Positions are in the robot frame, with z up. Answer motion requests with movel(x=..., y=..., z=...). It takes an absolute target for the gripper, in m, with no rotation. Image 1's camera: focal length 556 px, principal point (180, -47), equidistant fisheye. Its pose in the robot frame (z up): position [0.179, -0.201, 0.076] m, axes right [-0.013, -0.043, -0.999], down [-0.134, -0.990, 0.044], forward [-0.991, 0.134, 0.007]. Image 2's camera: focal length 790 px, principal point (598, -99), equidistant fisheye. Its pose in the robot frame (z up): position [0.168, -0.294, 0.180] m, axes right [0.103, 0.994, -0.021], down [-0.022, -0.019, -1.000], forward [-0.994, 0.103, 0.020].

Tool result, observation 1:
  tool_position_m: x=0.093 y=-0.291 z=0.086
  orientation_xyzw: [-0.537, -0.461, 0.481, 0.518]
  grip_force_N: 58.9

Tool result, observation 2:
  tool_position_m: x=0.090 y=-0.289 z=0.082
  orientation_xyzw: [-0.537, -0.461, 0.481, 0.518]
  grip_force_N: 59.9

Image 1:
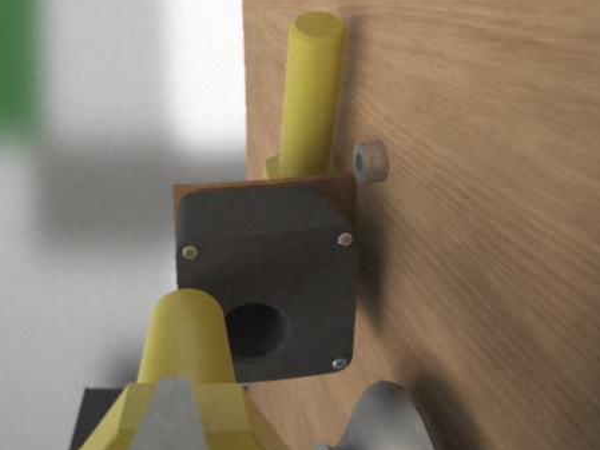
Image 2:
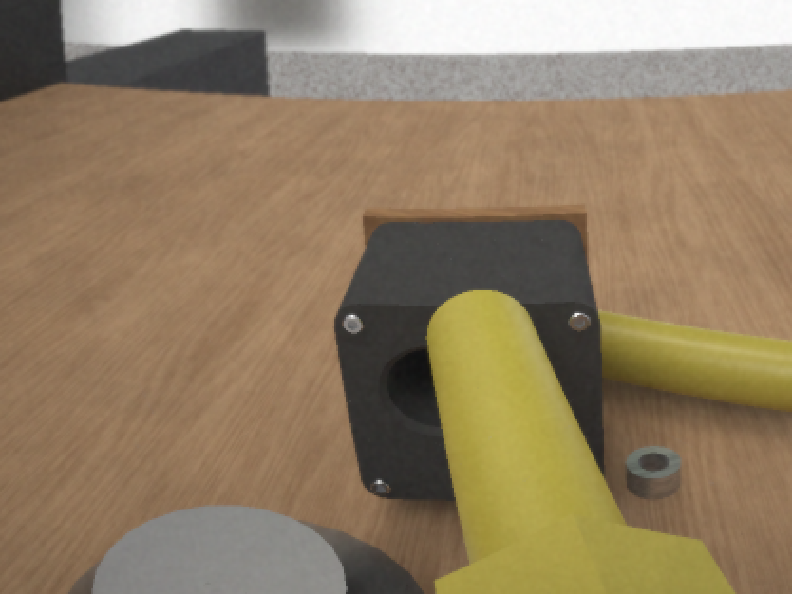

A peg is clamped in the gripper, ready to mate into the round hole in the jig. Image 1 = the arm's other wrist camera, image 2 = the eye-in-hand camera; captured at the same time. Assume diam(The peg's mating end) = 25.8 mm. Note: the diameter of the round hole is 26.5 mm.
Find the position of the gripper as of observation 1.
x=0.093 y=-0.291 z=0.086
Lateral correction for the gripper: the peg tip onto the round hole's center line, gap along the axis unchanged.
movel(x=0.090, y=-0.302, z=0.058)
